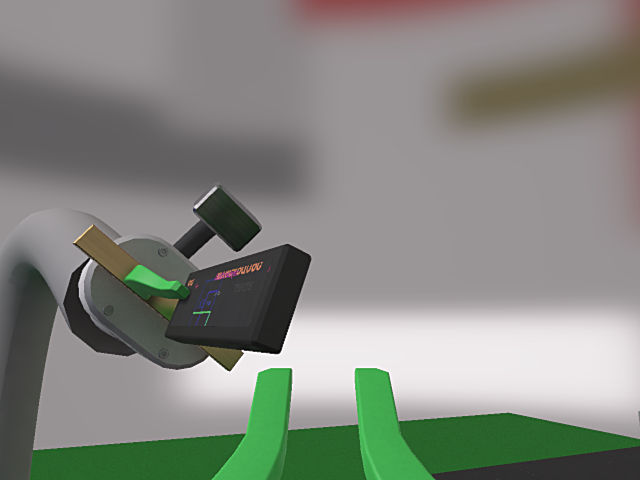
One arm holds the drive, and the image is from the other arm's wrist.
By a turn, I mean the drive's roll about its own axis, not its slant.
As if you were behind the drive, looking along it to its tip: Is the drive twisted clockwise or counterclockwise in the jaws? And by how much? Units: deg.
clockwise, 18.2°
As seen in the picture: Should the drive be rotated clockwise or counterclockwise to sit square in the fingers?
clockwise
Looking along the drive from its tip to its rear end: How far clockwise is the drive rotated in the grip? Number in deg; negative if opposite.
-18.2
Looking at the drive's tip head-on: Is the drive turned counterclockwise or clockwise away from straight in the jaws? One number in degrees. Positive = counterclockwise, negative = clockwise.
18.2
